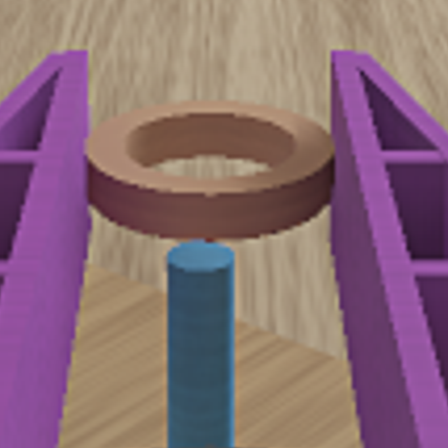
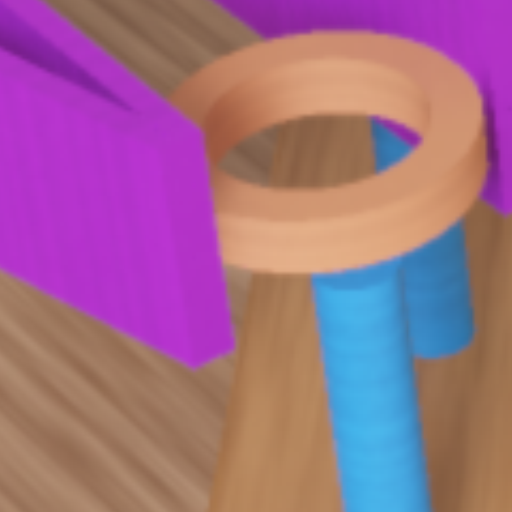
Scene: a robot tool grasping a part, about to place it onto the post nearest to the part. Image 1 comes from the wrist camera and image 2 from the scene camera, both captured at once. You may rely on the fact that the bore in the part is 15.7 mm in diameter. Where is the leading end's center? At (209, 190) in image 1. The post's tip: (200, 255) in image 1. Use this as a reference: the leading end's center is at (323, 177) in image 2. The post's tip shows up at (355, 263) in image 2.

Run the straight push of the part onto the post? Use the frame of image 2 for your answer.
Yes. It's lined up and straight, so slide it straight on.
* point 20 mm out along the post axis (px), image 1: (200, 49)
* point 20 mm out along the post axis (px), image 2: (323, 21)
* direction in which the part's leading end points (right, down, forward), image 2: [0.08, 0.82, 0.57]
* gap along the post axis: 7 mm
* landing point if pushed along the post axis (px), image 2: (334, 260)
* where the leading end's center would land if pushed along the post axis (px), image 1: (209, 261)
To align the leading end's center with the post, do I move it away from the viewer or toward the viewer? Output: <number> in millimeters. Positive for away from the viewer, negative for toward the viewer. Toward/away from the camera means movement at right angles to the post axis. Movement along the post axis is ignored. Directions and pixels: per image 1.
1
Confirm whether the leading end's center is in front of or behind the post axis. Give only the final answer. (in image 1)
in front
